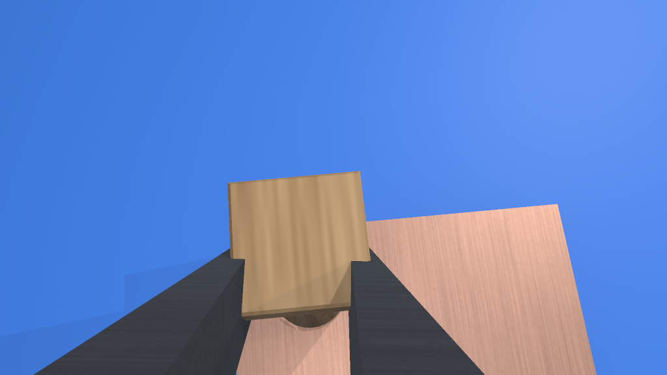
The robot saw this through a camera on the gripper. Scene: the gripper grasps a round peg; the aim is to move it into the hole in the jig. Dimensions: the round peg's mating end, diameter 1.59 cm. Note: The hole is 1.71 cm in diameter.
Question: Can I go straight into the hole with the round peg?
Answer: No. Move the round peg 0.5 mm to the left. Then push it straight in.
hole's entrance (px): (307,291)
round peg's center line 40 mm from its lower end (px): (300,248)
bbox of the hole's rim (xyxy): [268, 253, 345, 330]
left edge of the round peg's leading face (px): (273,291)
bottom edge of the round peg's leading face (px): (309,327)
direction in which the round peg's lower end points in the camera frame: [0.00, 0.33, 0.94]
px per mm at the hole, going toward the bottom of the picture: 4.5
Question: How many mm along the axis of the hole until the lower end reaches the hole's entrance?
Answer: Can't tell exactly from nearly end-on: probably 0 to 13 mm. A side view would help.
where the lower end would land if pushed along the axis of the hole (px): (309,291)
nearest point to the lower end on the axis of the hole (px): (307,291)
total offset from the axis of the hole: 0.5 mm
